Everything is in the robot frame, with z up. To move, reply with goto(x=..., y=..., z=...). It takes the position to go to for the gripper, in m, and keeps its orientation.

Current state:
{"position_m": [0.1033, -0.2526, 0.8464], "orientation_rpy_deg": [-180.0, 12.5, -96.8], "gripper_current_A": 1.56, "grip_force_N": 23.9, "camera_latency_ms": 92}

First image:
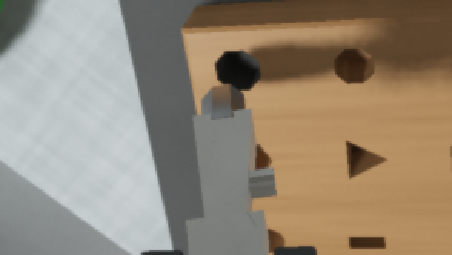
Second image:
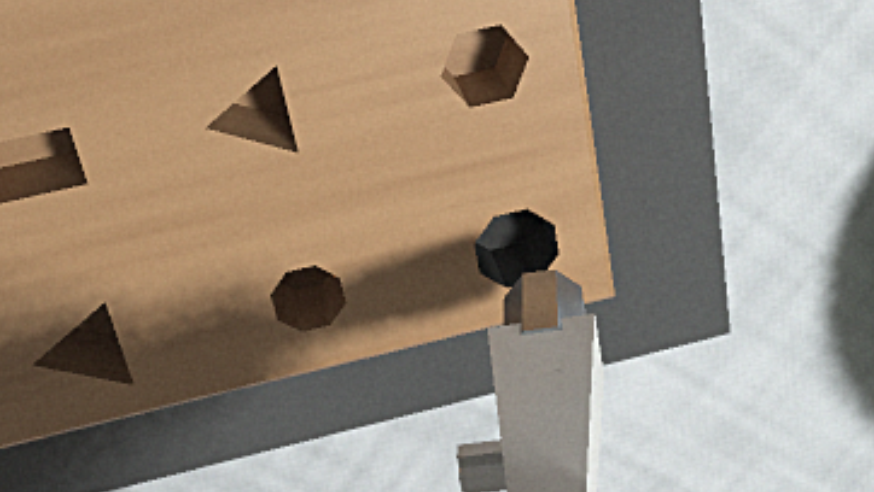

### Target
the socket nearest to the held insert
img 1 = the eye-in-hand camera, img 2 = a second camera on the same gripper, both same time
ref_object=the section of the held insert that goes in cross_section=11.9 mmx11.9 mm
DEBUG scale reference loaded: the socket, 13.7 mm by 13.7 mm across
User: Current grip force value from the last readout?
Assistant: 23.9 N
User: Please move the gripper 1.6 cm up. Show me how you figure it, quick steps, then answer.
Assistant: Now at [0.1033, -0.2526, 0.8464]
Move by [0.0000, 0.0000, 0.0160]
x: 0.1033 + 0.0000 = 0.1033
y: -0.2526 + 0.0000 = -0.2526
z: 0.8464 + 0.0160 = 0.8624
Final answer: goto(x=0.1033, y=-0.2526, z=0.8624)
